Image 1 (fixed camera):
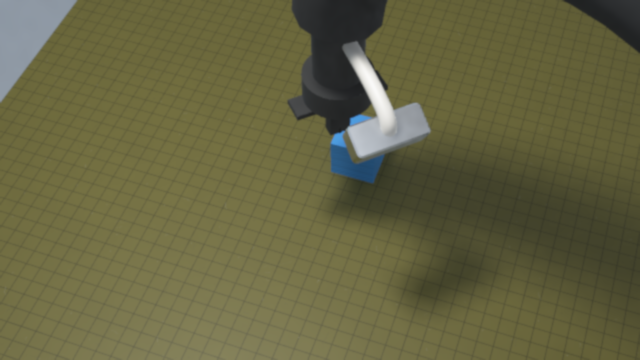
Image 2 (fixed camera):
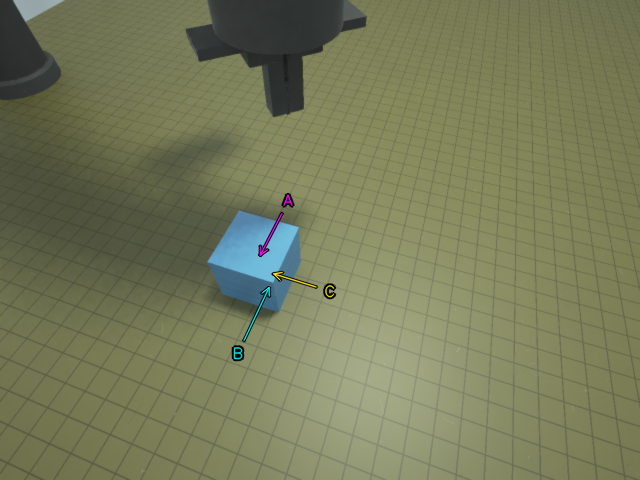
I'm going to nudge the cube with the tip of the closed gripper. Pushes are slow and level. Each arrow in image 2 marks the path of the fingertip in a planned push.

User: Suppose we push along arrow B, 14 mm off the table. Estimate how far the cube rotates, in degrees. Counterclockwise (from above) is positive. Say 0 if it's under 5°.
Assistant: 22
